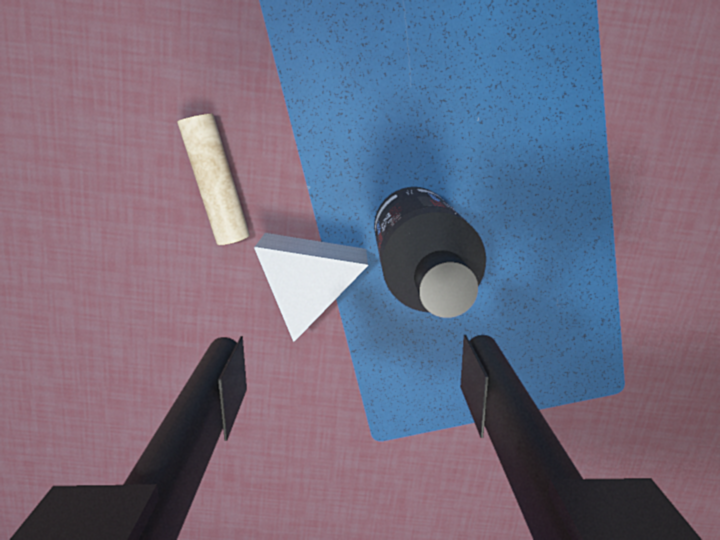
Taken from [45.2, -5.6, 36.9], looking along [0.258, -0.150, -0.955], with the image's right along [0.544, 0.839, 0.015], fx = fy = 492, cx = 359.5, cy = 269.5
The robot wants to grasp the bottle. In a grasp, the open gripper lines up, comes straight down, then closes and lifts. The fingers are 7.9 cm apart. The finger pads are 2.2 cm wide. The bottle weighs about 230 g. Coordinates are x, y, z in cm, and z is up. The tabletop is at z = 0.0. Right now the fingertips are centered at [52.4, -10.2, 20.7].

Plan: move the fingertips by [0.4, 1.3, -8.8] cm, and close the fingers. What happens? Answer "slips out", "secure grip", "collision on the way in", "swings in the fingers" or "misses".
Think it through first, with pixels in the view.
Open fingertips: [302, 278] and [450, 277]
Their height above the table: 12.0 cm
Way in: a finger hits the bottle at [464, 273].
Answer: collision on the way in
